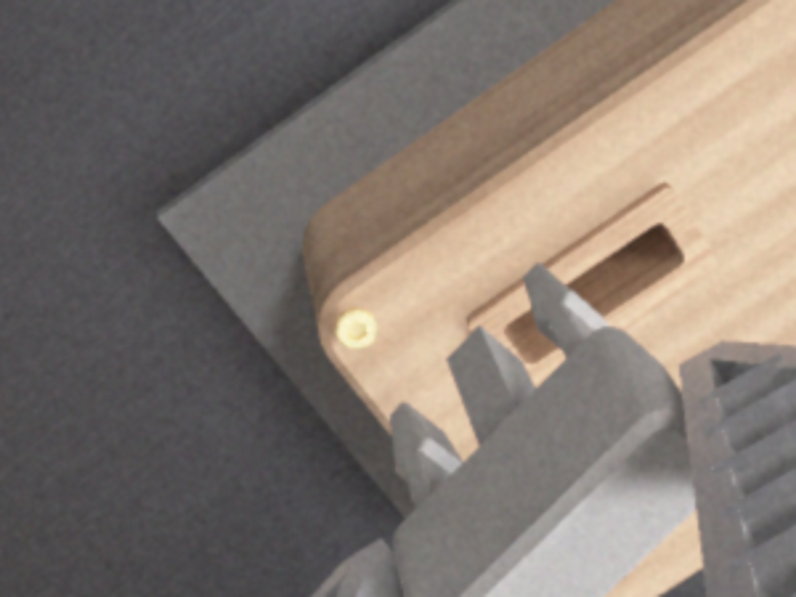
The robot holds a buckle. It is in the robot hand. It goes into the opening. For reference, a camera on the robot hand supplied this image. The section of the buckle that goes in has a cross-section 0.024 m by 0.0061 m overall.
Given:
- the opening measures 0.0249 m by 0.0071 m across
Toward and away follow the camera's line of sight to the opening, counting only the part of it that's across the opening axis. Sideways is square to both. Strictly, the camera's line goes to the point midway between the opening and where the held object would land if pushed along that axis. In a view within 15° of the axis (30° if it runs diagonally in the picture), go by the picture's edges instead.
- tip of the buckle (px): (483, 358)
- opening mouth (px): (594, 294)
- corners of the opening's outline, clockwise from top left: (500, 328), (662, 218), (688, 261), (528, 368)
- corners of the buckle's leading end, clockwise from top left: (537, 260), (581, 298), (432, 451), (387, 416)
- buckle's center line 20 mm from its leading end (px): (523, 449)
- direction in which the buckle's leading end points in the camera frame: [-0.17, -0.45, 0.87]
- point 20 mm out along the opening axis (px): (634, 356)
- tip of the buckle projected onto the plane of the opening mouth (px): (422, 217)
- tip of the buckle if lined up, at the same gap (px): (692, 445)
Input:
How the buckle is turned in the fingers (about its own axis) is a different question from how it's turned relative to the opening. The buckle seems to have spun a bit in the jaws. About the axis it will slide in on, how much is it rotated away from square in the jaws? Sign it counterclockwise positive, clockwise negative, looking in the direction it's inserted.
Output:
12°
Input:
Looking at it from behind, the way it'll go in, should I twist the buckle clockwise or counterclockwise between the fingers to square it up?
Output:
clockwise
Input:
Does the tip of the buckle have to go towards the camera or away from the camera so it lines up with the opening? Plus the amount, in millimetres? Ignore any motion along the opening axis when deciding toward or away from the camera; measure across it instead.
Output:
20.7 mm away
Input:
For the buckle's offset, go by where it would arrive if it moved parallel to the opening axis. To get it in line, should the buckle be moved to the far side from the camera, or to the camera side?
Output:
To the far side from the camera, 20.7 mm.
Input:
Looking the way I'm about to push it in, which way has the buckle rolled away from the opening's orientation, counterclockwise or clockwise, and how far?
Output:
Counterclockwise, 13°.
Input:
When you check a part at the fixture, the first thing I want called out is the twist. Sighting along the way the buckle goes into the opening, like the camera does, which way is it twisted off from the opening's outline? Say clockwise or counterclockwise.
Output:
counterclockwise
